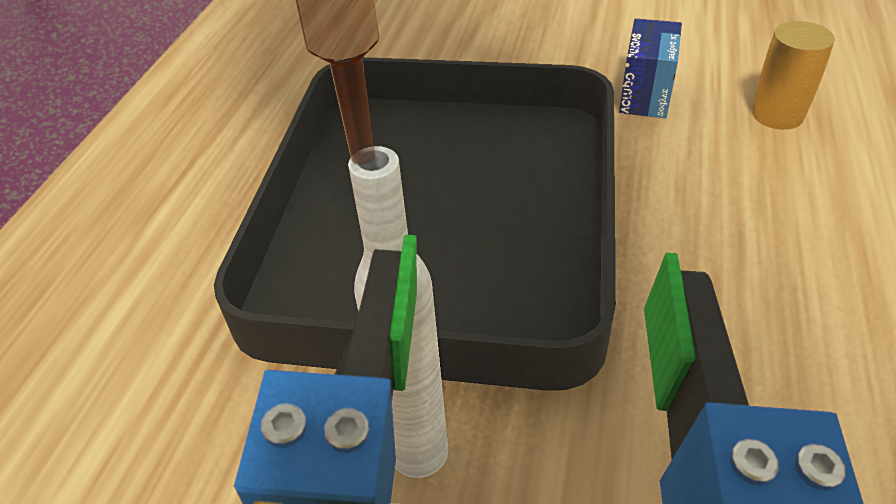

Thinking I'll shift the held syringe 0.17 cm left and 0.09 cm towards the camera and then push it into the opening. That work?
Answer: No. That move goes the wrong way. Swing the held syringe's back end 2° towards the camera, pivoting on its tip. Shift the held syringe 0.17 cm right and 0.09 cm towards the camera. Then guide it straight in.
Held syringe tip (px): [363, 157]
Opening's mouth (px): [373, 160]
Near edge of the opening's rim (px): [375, 170]
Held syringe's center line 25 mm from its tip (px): [339, 24]
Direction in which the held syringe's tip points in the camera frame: [0.07, 0.72, 0.69]
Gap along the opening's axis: 0.02 cm
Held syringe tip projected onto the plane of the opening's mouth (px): [363, 158]
